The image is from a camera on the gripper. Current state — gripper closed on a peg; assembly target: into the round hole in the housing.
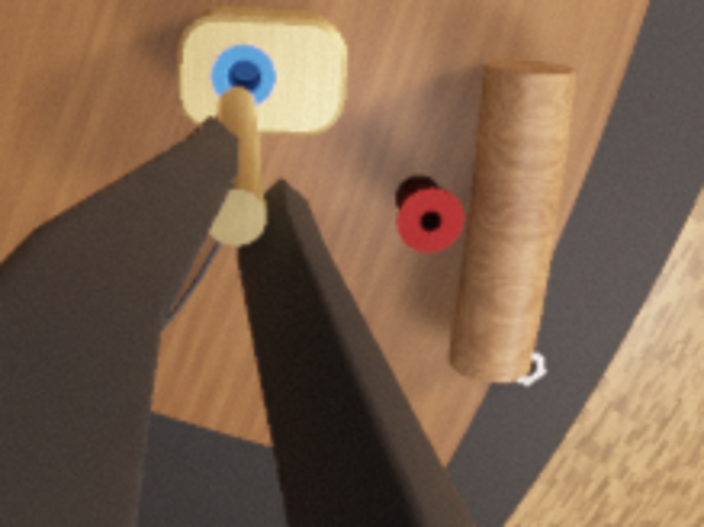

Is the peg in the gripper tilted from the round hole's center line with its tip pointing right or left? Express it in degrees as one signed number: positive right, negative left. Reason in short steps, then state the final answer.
Tip at (236, 105)
50 mm back along its center line: (235, 168)
If it were straight, that would be at (222, 161)
The difference has a component of 13.4 px right
At about 5.47 px/mm, that's 13.4 / 5.47 = 2.4 mm
Its rear end leans asin(2.4 / 50) = 3° that way, so its tip points left
So: -3
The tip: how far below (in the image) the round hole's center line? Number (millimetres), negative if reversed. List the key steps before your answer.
Tip at (236, 105), round hole at (243, 77)
Gap along the axis ≈ 41.4 mm
Pushed straight in, it lands at (243, 76)
Its miss has a component of 0.1 px up in the image
Scale that way ≈ 3.33 px/mm
Offset = 0.1 / 3.33 = 0.0 mm
So: 0.0
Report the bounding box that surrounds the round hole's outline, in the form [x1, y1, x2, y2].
[227, 60, 260, 93]
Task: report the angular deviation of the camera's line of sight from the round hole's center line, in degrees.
10
